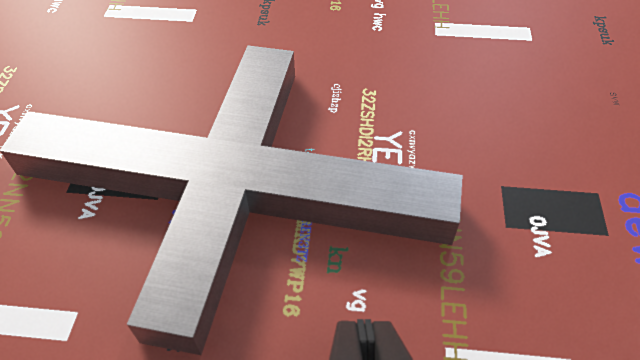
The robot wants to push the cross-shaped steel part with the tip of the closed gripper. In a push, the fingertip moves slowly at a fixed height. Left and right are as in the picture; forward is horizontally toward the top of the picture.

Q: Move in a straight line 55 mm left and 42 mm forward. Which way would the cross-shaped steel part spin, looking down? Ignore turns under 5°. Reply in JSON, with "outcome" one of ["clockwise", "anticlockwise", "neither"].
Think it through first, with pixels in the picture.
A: The push goes from (363, 336) to (189, 213).
In the picture, it goes mostly left.
The center of mass is at (228, 174).
The push's line passes below the center of mass.
Pushing left, below the center of mass, turns it clockwise.
Answer: {"outcome": "clockwise"}

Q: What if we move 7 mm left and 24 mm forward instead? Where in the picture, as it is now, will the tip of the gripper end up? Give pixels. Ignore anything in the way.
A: (336, 260)
